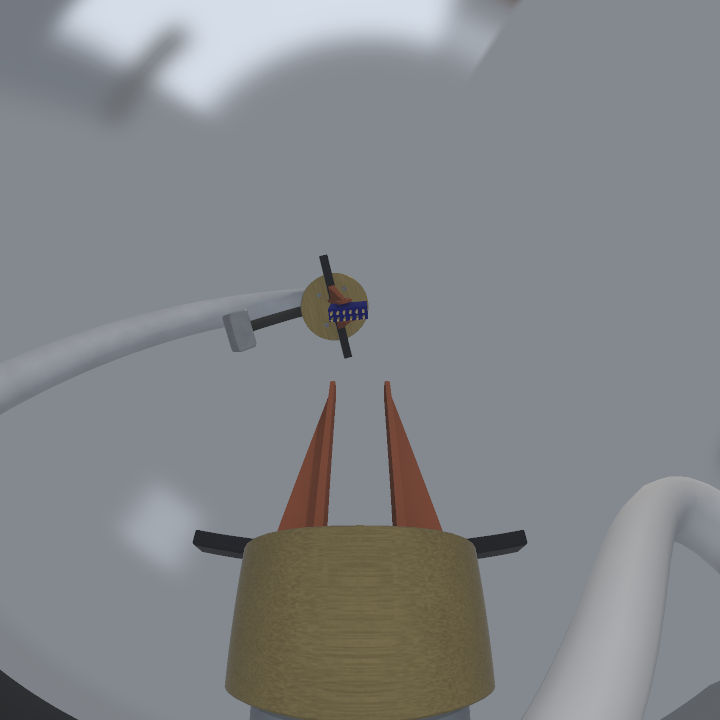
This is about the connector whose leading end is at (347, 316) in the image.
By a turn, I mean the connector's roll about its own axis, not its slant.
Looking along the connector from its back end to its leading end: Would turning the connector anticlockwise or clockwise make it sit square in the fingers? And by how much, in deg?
clockwise, 8°
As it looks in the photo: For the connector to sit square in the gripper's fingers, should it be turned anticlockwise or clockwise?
anticlockwise
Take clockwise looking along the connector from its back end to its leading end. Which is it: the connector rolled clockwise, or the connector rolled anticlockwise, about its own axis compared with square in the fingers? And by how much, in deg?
anticlockwise, 8°
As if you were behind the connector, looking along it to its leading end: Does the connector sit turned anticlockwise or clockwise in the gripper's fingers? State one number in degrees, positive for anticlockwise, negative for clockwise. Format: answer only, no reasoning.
8
